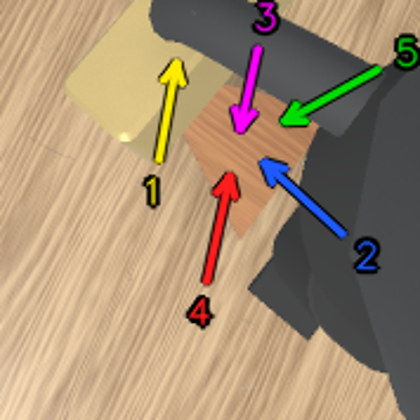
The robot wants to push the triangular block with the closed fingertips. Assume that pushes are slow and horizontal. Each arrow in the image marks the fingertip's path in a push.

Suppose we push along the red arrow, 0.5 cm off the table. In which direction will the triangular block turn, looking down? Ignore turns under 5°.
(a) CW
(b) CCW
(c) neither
b
